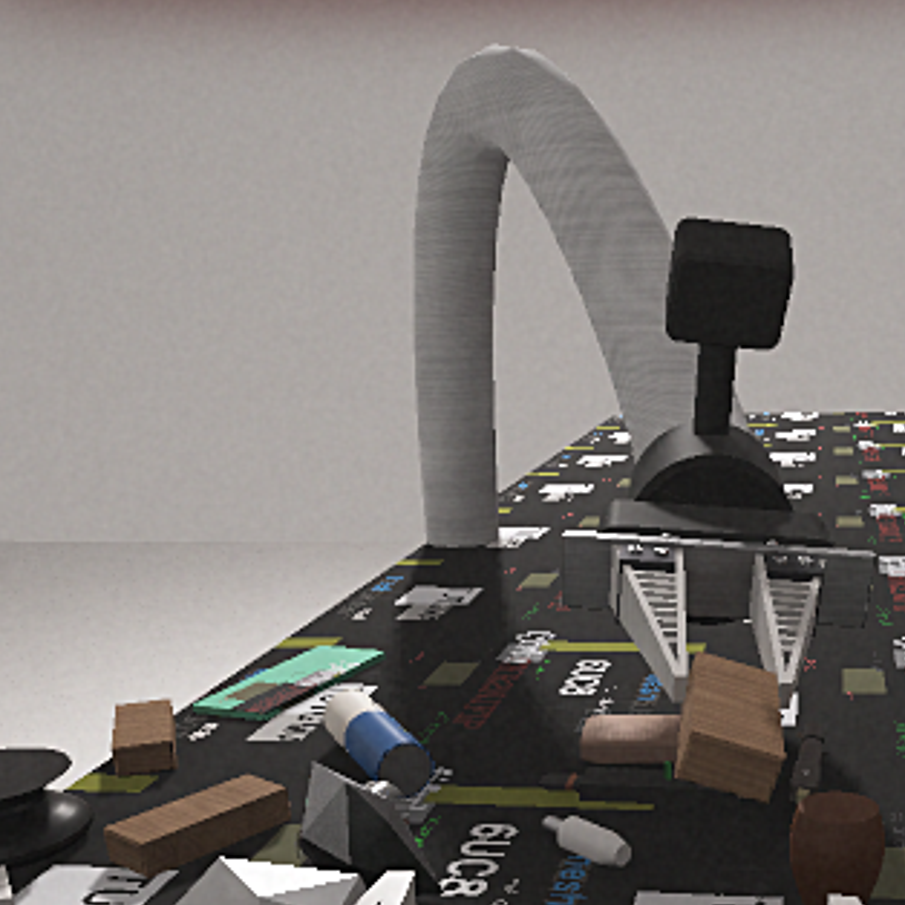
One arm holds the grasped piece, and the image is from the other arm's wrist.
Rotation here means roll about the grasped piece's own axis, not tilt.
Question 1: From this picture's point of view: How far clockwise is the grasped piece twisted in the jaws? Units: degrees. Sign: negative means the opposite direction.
12
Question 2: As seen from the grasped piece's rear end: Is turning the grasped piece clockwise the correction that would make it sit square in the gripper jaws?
yes
